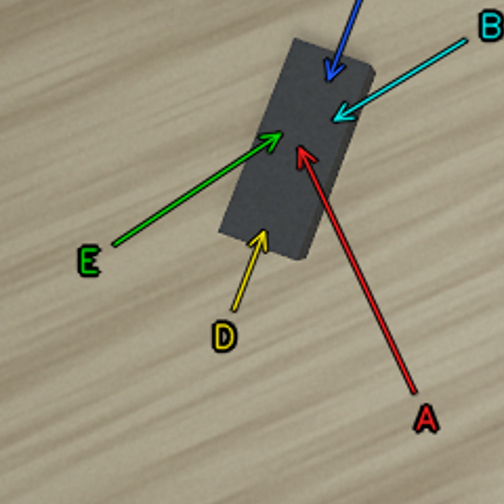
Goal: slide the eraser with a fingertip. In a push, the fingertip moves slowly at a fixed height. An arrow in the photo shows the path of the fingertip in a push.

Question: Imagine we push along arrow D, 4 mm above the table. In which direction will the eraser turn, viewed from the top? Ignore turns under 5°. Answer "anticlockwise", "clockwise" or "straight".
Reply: straight
